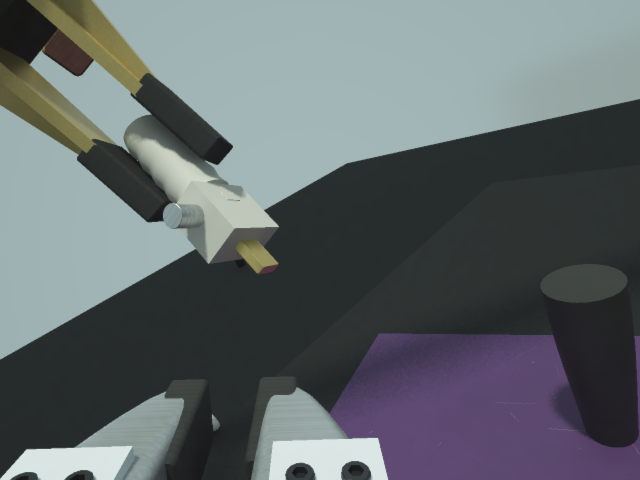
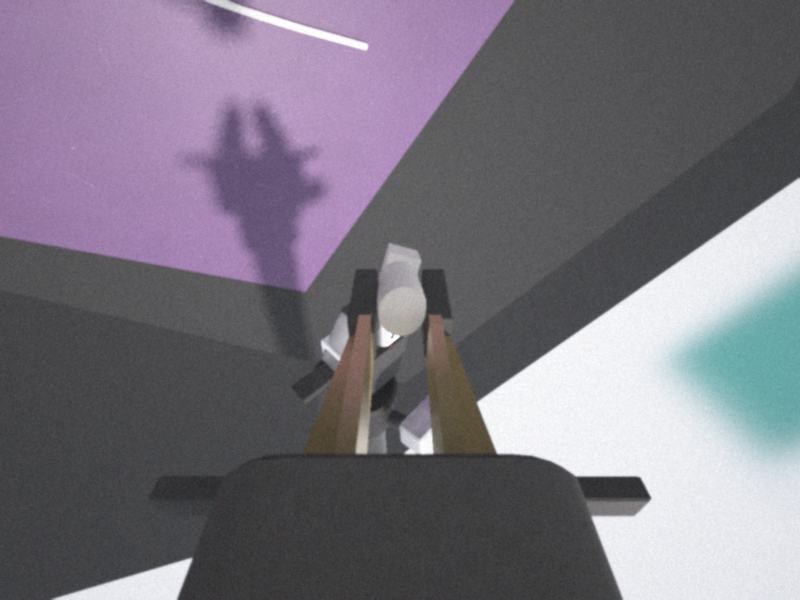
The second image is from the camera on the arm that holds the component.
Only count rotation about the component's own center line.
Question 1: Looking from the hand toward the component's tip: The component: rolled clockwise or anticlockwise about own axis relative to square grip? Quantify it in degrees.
clockwise, 15°
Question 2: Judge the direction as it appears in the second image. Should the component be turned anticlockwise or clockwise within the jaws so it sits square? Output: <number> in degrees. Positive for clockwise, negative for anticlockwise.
-15
